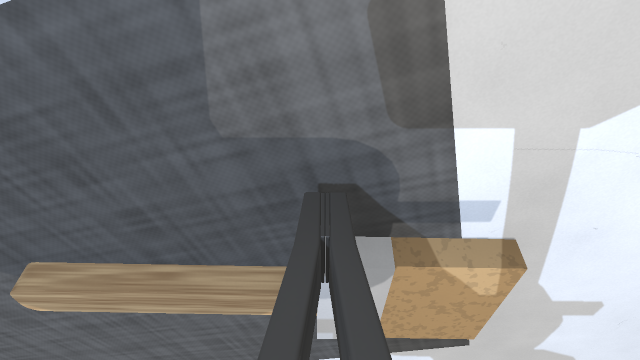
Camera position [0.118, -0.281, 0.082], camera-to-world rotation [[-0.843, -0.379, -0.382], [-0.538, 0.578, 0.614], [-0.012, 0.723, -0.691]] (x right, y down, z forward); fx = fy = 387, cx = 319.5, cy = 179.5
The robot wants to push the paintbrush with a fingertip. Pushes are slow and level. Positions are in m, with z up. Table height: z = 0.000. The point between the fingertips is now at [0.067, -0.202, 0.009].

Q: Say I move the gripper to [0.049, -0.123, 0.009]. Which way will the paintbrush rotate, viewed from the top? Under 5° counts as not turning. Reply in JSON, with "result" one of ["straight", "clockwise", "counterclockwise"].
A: {"result": "counterclockwise"}
